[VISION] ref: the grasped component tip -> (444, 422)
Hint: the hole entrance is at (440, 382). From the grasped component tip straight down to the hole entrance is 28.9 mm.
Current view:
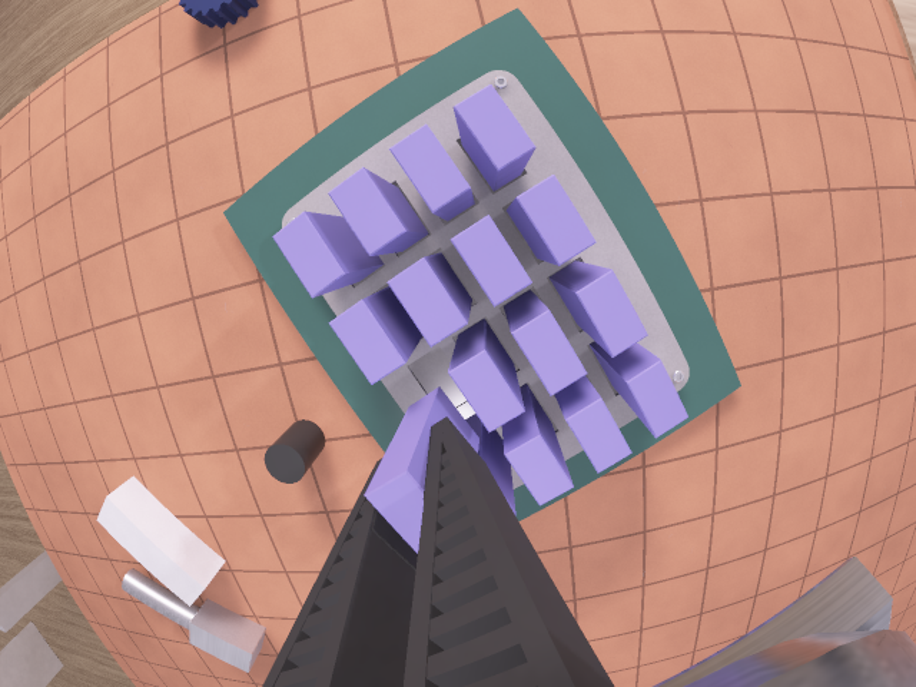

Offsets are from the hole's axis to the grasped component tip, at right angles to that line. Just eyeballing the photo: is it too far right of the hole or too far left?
It's too far right.
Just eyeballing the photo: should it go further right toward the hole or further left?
It should go further left.
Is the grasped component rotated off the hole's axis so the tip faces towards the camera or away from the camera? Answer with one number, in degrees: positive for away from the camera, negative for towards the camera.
-2
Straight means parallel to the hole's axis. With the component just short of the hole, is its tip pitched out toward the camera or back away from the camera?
Out toward the camera
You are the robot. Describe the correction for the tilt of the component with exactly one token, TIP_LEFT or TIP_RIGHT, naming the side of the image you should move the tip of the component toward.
TIP_LEFT
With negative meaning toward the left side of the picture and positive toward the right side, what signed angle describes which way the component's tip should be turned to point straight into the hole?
-2°
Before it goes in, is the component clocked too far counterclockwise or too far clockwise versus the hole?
counterclockwise
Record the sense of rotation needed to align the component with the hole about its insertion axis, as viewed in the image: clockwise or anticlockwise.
clockwise
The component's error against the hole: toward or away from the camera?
Away
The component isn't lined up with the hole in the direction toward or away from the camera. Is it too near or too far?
Too far
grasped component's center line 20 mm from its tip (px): (435, 453)
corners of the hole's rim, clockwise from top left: (406, 366), (439, 345), (474, 397), (442, 416)
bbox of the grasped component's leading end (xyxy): [409, 385, 479, 456]
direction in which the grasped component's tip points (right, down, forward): [0.10, -0.25, 0.96]
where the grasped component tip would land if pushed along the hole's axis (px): (451, 391)
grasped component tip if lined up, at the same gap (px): (431, 411)
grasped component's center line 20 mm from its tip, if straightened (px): (438, 451)
